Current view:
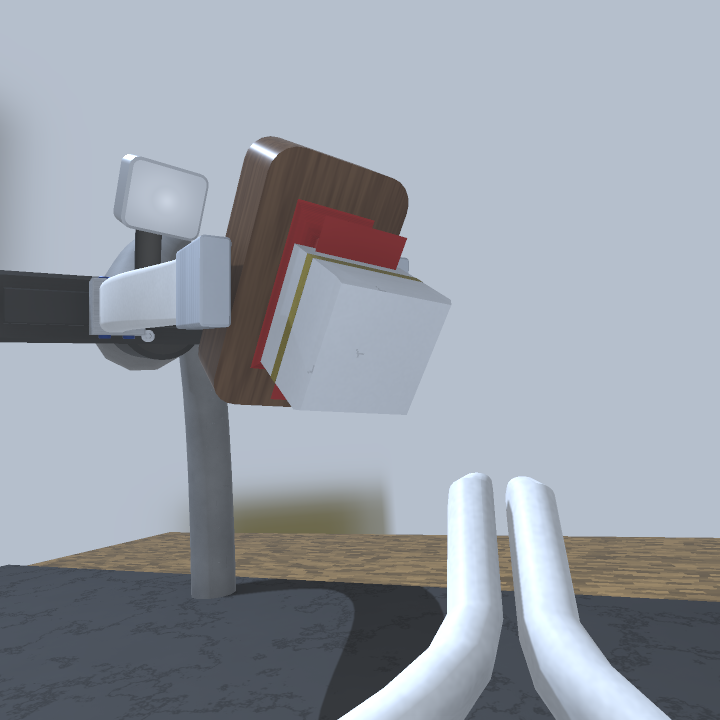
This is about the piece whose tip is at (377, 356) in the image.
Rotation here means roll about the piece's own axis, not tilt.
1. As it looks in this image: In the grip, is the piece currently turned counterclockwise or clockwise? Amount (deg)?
clockwise, 6.1 deg

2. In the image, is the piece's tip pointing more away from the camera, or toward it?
toward

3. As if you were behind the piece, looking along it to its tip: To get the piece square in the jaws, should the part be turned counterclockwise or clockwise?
clockwise

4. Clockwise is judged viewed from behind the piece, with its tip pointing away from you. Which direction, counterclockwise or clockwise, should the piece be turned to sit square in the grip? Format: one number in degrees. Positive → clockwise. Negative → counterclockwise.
6.1
